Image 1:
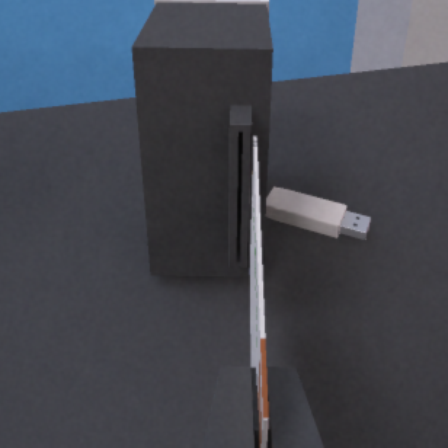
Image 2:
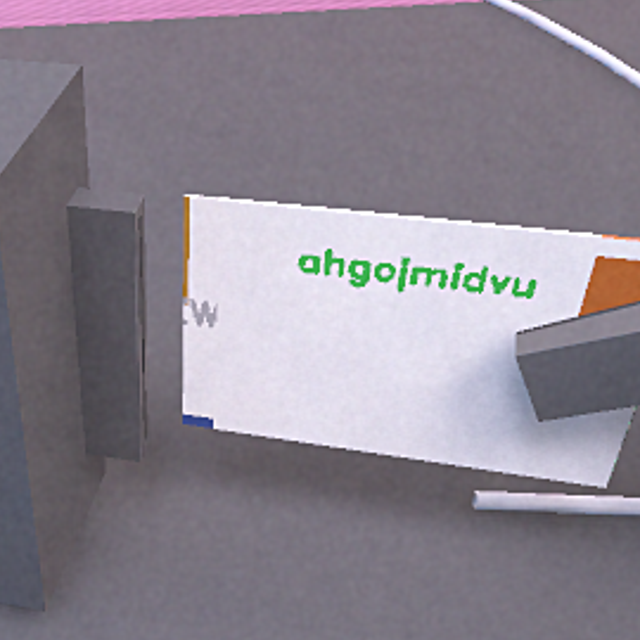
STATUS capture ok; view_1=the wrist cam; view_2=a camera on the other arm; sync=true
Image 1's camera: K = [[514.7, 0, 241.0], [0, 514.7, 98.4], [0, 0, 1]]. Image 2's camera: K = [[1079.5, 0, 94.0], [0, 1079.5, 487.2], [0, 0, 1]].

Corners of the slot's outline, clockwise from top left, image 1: (238, 134), (242, 134), (240, 260), (236, 260)
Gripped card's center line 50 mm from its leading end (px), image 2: (441, 351)
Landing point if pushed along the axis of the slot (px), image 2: (148, 314)
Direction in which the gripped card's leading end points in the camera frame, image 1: [0.01, -0.44, 0.90]
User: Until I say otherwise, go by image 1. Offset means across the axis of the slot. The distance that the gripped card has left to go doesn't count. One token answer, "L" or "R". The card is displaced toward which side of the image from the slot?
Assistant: R
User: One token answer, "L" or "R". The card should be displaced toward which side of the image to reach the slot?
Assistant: L
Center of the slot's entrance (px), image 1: (239, 201)
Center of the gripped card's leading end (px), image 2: (183, 318)
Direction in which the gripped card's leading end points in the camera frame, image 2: [-0.96, -0.16, 0.24]
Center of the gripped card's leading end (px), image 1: (252, 207)
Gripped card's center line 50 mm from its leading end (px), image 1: (256, 339)
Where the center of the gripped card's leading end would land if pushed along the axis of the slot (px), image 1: (252, 194)
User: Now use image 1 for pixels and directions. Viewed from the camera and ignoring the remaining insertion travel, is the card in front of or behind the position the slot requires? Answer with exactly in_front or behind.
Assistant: in_front
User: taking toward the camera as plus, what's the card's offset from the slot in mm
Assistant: +3.0 mm
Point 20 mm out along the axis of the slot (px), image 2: (241, 352)
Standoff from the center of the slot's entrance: 7.2 mm
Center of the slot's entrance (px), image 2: (142, 339)
